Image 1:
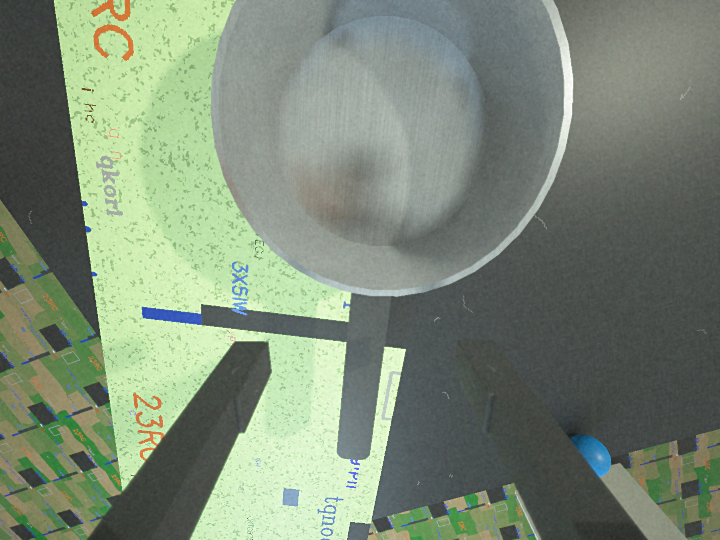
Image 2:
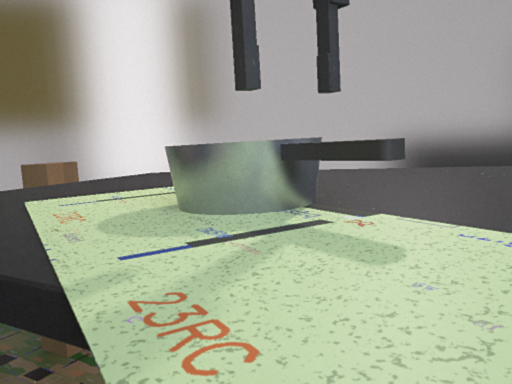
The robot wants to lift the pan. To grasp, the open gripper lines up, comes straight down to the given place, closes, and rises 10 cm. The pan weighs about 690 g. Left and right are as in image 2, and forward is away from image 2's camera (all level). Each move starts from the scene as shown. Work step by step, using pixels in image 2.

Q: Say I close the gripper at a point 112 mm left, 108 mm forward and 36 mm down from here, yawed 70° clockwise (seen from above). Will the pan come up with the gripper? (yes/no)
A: Open fingertips: [157, 143] and [210, 140]
Their height above the table: 67 mm
Way in: clear.
Between the pads: nothing. They close 3 mm short of it.
Answer: no

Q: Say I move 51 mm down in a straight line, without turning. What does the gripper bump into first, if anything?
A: Path of the gripper's tip: [291, 91] to [294, 152]
Height above the table: 103 mm to 52 mm
Nothing is in the way.
Answer: Nothing
